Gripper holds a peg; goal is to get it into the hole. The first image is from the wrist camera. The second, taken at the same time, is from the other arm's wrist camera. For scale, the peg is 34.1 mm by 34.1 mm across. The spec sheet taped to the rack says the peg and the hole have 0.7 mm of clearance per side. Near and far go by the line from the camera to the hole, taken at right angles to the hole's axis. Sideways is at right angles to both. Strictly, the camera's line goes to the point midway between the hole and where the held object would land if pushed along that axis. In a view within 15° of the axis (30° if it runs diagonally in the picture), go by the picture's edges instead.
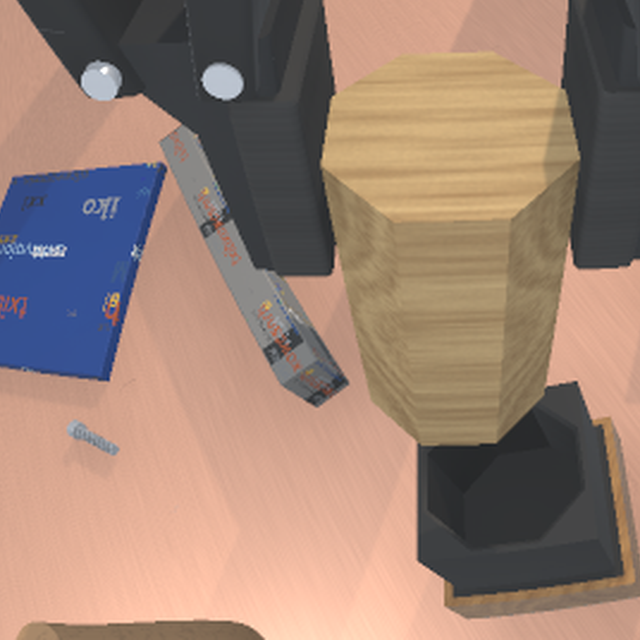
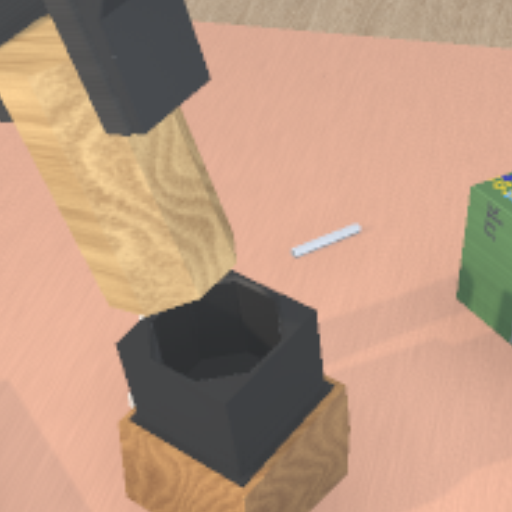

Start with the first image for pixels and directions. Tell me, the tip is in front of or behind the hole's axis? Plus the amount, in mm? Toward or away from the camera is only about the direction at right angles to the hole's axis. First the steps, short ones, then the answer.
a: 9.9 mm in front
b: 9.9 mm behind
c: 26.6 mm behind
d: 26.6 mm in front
The first image: tip at [456, 369], hole at [500, 470]
The second image: tip at [172, 269], hole at [215, 326]
Let g be the gap along the axis, d the offset away from the first image's camera, and s the offset to the right in the first image
s ≈ 4.6 mm
In the first image it looks 22.2 mm out along the axis: 0.42 g + 0.91 d - 0.03 s = 22.2
In the second image it looks 16.4 mm out along the axis: 0.69 g - 0.67 d + 0.26 s = 16.4
Solving: g = 31.7 mm, d = 9.9 mm
Answer: b
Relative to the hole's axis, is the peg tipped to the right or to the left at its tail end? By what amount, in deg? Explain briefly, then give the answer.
Tip at [456, 369]
50 mm back along its center line: [451, 205]
If it were straight, that would be at [363, 216]
The difference has a component of 79.6 px to the right
At about 6.51 px/mm, that's 79.6 / 6.51 = 12.2 mm
Its tail end leans asin(12.2 / 50) = 14° that way, so its tip points to the left
Answer: right, 14 deg
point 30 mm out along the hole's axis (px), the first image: [463, 419]
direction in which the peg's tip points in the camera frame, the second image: [0.36, 0.75, 0.56]
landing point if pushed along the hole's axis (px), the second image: [191, 352]
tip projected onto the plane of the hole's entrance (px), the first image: [495, 429]
